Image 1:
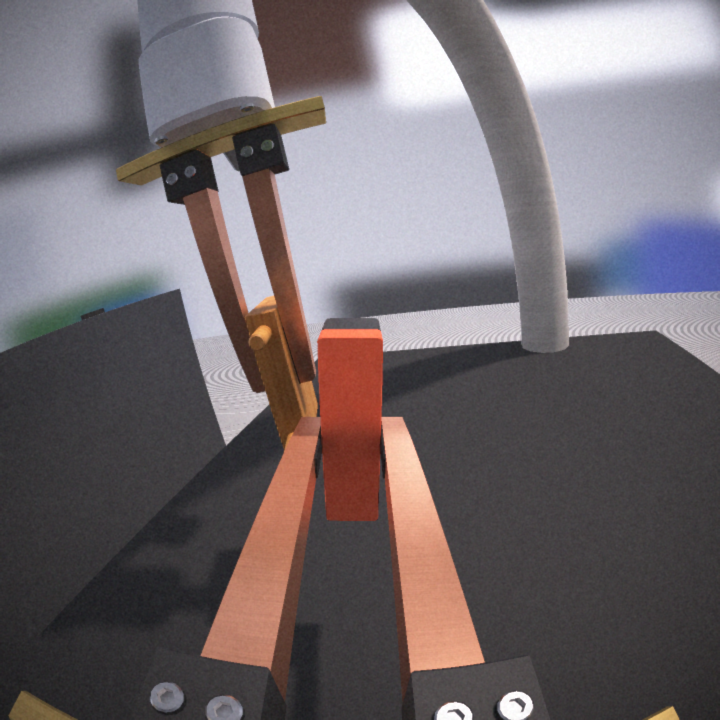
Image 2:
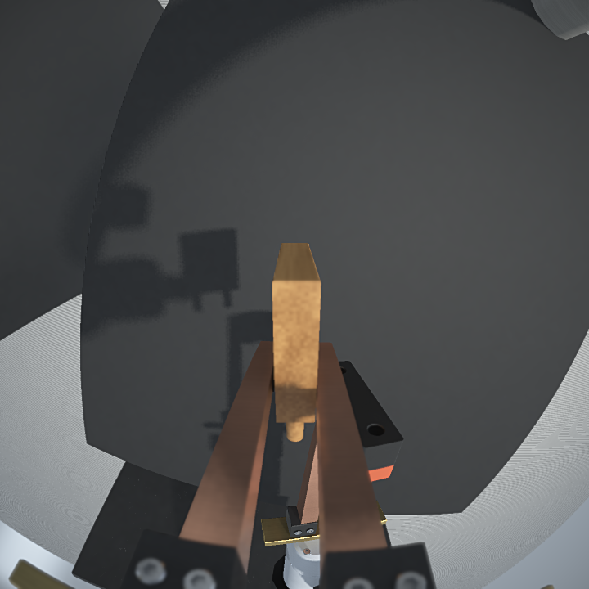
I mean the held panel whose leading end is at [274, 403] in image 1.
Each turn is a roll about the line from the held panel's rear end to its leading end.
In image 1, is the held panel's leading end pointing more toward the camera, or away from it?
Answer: toward

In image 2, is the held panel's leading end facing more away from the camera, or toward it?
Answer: away

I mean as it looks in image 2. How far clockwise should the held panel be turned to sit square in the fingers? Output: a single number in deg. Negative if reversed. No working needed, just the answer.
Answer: 2

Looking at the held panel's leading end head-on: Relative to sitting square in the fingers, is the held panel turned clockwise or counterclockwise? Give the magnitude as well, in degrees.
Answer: clockwise, 2°

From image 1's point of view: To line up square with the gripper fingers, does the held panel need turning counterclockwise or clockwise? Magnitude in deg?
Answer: counterclockwise, 2°
